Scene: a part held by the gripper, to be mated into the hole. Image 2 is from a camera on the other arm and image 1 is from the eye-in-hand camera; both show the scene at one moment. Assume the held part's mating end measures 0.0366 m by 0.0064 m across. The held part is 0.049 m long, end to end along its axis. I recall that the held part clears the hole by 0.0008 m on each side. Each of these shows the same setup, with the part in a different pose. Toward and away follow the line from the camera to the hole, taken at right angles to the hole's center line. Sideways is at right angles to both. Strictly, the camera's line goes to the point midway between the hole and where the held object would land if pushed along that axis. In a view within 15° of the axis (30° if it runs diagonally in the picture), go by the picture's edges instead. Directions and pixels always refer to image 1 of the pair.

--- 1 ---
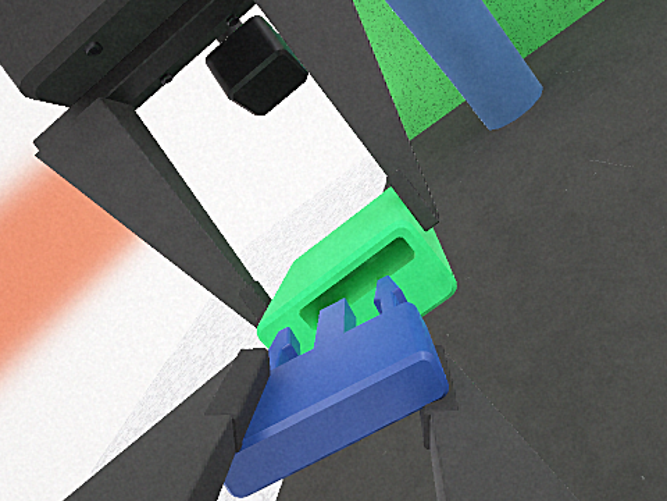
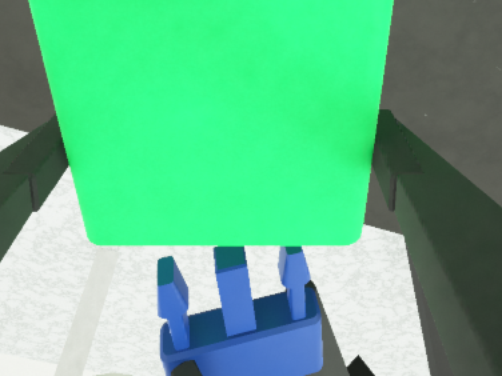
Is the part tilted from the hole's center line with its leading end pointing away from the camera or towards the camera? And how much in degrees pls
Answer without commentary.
Away, 3 deg

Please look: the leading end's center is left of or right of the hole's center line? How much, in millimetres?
Left, 3.6 mm

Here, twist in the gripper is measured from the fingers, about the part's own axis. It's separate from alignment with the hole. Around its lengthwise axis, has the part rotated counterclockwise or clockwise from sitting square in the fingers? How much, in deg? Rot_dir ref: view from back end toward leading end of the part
Counterclockwise, 26 deg

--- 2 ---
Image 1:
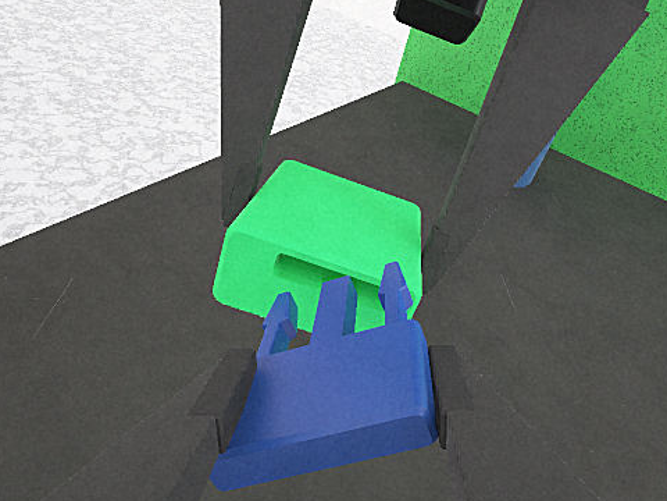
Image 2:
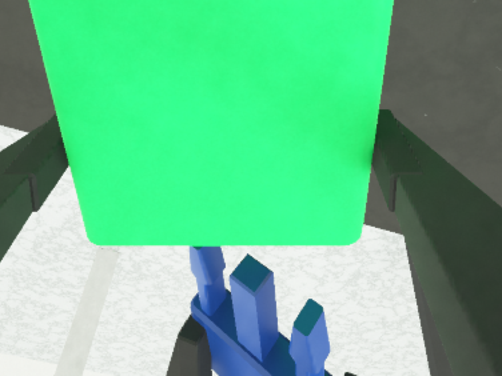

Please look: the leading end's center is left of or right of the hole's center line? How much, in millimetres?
Right, 0.4 mm

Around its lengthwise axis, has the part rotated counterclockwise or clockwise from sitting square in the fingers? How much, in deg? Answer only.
Counterclockwise, 17 deg

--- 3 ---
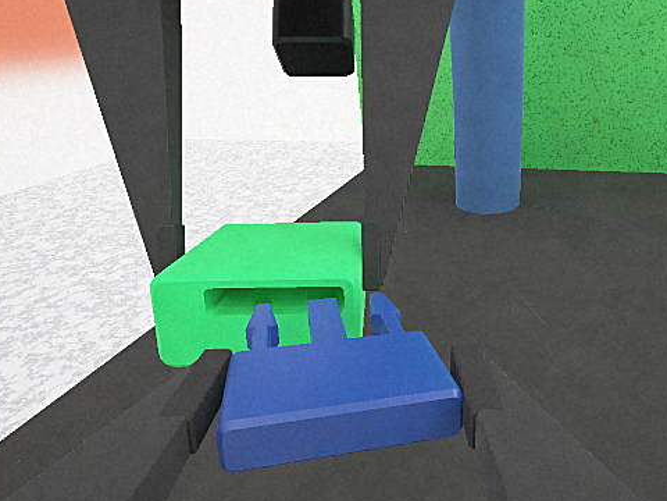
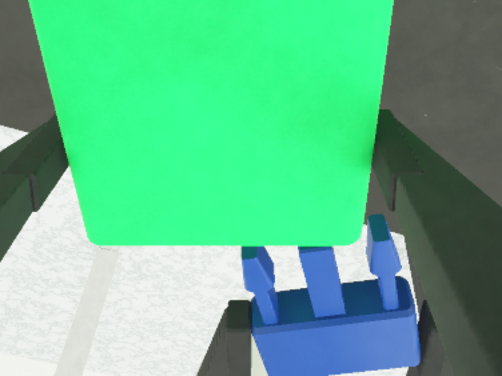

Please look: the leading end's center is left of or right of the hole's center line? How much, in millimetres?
Right, 12.5 mm

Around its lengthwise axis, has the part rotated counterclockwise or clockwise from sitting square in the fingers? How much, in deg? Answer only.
0 deg

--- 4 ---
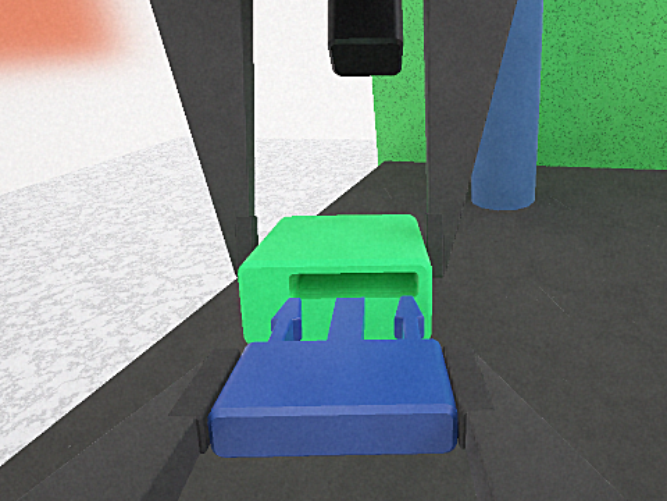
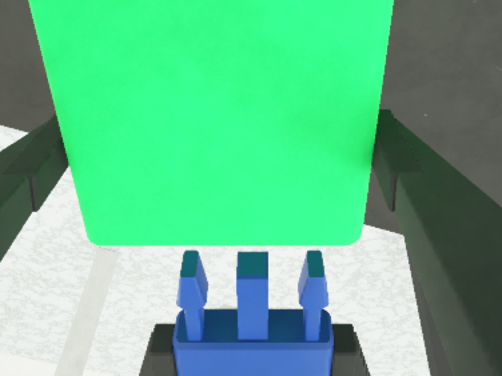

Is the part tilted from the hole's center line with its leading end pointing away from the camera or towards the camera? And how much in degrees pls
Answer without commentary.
0 deg

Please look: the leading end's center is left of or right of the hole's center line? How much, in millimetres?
0.0 mm

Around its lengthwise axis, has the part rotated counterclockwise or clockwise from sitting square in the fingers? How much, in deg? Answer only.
0 deg

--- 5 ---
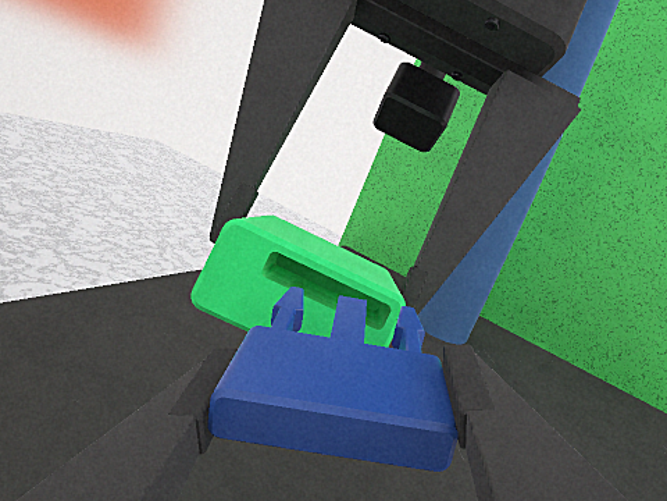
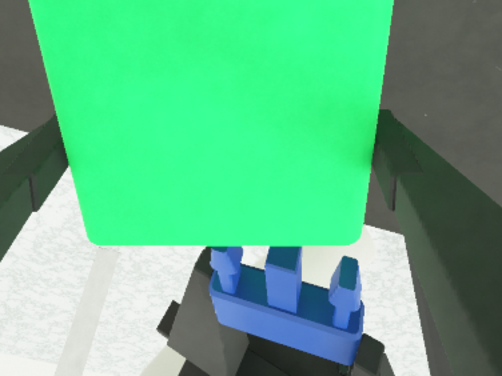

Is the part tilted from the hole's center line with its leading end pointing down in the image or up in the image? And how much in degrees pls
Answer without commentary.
Up, 12 deg

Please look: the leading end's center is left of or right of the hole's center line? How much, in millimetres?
Right, 6.8 mm

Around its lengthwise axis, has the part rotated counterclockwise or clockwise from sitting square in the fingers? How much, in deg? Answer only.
Clockwise, 12 deg

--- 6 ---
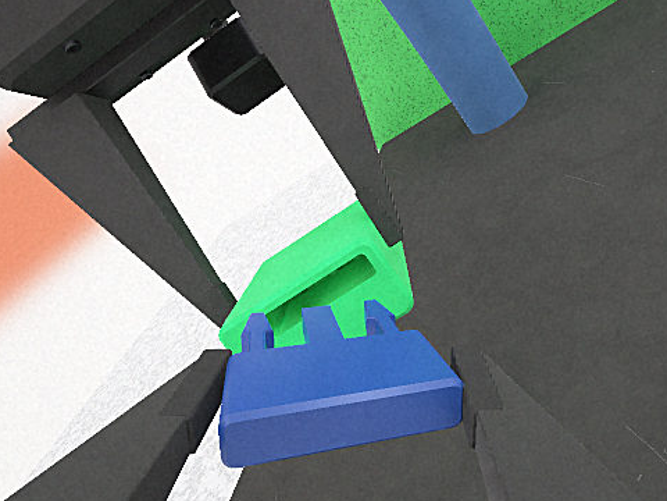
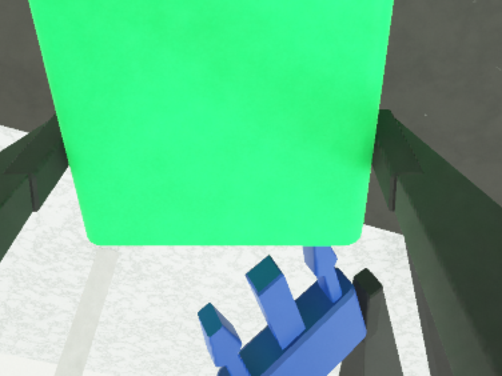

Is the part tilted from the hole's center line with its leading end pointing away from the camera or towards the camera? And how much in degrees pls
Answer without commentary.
Away, 9 deg

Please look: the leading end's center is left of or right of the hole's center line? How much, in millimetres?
Right, 1.1 mm

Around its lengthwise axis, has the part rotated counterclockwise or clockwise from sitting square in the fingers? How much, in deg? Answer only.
Counterclockwise, 1 deg
